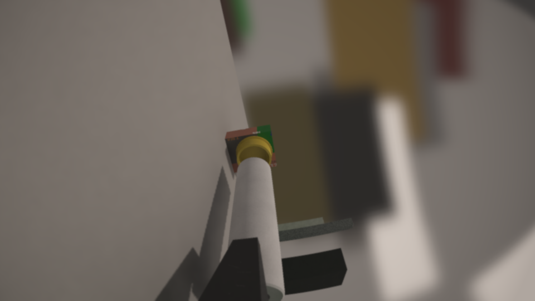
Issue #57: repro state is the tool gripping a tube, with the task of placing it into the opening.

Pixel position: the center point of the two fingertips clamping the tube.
x=254, y=262
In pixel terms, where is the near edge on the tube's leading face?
x=254, y=157
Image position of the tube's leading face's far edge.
x=254, y=186
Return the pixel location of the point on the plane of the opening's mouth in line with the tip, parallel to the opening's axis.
x=254, y=158
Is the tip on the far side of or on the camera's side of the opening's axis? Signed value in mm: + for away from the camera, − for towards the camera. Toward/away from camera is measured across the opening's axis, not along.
-1
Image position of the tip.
x=254, y=172
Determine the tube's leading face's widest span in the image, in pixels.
34 px
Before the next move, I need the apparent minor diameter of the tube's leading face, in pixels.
28 px
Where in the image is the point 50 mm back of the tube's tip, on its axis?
x=254, y=205
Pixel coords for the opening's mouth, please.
x=254, y=159
